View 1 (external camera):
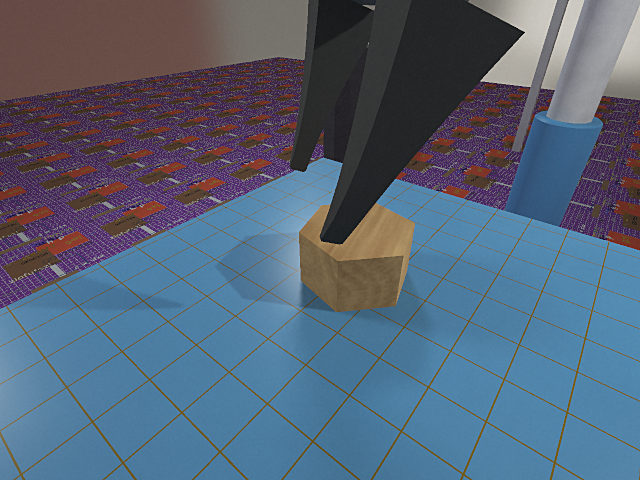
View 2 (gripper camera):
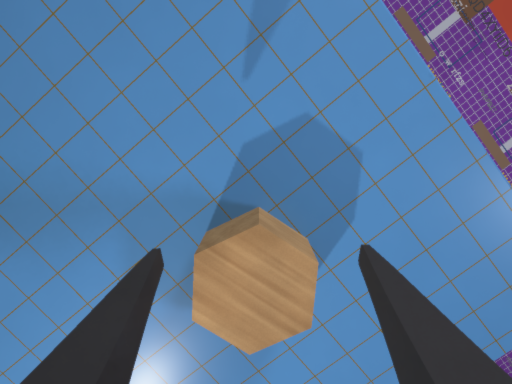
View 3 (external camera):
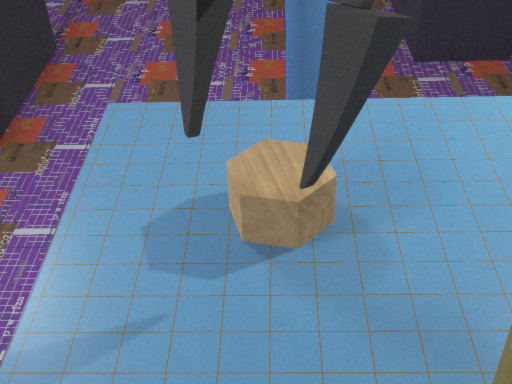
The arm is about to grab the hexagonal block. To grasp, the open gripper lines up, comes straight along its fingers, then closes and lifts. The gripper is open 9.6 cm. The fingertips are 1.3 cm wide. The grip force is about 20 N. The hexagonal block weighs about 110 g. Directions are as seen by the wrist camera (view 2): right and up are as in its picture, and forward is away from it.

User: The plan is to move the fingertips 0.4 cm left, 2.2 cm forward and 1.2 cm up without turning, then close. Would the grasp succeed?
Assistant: No.

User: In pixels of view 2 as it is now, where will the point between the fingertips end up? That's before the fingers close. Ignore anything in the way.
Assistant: [252, 226]

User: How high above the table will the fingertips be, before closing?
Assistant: 4.2 cm
